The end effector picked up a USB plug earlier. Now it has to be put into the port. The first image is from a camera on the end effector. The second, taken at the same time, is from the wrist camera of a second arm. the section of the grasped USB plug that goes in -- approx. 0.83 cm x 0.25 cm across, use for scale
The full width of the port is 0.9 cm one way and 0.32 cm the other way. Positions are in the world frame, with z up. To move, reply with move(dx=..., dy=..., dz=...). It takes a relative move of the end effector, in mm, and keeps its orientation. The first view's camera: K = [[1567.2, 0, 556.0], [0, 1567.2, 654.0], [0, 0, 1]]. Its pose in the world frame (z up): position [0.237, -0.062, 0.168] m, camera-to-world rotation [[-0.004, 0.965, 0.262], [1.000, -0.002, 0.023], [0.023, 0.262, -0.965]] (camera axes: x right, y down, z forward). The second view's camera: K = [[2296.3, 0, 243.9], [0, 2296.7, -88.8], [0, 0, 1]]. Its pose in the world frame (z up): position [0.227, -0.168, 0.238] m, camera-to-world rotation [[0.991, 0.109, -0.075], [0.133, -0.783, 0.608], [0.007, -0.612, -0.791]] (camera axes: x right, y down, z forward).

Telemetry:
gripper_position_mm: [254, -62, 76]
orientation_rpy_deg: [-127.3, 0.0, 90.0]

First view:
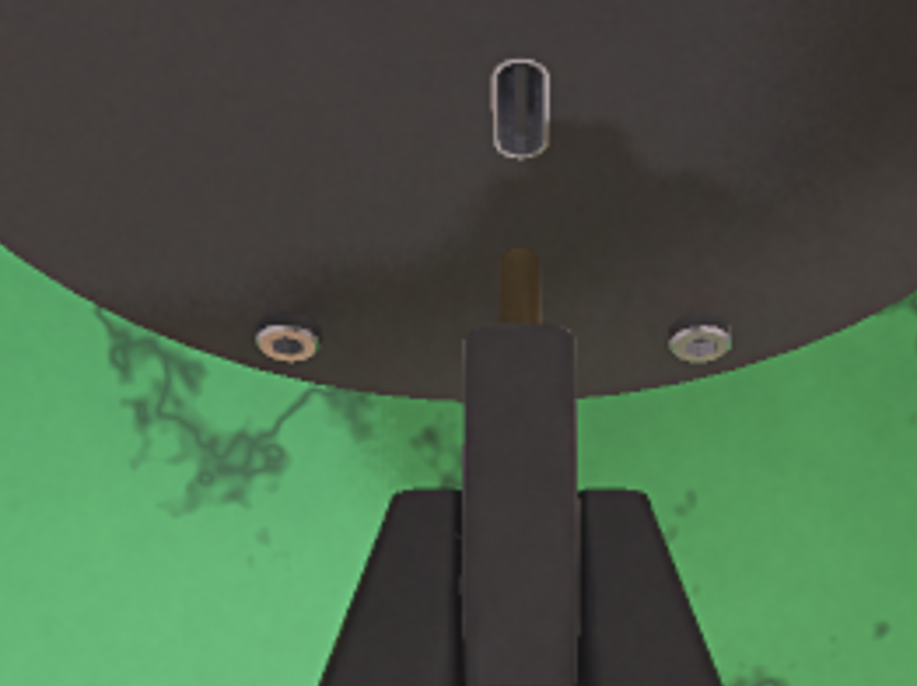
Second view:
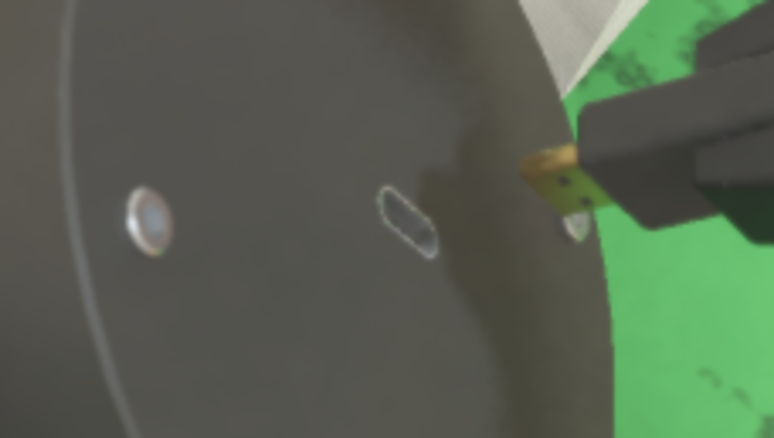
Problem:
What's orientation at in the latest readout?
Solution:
[-127.3, 0.0, 90.0]
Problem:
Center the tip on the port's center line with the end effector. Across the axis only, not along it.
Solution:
move(dx=0, dy=0, dz=0)
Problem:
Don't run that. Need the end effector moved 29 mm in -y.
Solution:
move(dx=0, dy=-29, dz=0)
